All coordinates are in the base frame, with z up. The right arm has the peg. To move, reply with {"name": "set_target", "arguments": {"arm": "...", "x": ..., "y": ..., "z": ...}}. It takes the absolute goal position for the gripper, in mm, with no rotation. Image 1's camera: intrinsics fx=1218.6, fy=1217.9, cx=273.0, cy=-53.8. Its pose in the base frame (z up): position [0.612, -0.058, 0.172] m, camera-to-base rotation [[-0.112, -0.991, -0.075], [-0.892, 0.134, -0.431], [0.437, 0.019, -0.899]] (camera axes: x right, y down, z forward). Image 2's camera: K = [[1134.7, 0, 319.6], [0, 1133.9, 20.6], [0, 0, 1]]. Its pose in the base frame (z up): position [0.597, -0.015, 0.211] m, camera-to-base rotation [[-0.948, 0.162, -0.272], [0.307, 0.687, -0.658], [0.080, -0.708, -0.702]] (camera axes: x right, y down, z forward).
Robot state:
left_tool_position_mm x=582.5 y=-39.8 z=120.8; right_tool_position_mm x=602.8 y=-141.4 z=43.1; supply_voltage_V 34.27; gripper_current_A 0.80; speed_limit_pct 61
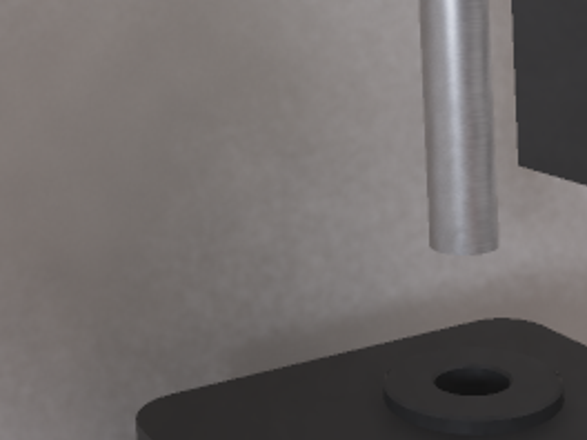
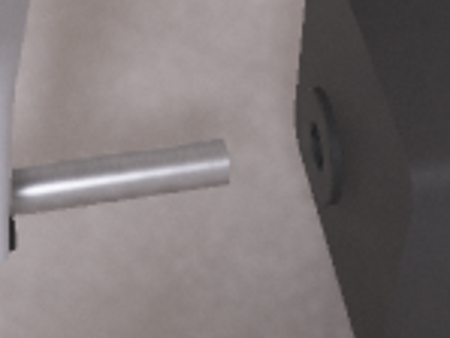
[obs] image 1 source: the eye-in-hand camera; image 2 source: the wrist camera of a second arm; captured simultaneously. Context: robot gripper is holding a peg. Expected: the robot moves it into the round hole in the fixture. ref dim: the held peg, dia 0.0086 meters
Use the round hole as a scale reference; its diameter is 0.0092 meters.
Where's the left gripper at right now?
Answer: x=582.5 y=-39.8 z=120.8
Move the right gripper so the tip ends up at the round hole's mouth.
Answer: {"name": "set_target", "arguments": {"arm": "right", "x": 585.9, "y": -140.5, "z": 43.1}}
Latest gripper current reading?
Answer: 0.80 A
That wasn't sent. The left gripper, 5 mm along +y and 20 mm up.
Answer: {"name": "set_target", "arguments": {"arm": "left", "x": 582.5, "y": -34.8, "z": 140.8}}
